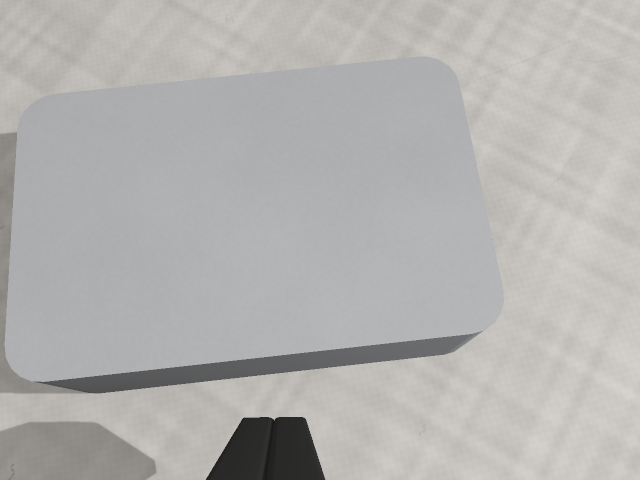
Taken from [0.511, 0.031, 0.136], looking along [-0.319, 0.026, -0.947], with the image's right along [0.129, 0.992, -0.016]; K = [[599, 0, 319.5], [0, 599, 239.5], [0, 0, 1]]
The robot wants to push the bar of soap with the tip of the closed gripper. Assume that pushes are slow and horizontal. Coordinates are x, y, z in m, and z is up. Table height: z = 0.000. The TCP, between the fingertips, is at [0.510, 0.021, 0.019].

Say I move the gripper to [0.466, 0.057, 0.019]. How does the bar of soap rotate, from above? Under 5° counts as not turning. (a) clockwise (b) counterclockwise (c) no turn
b
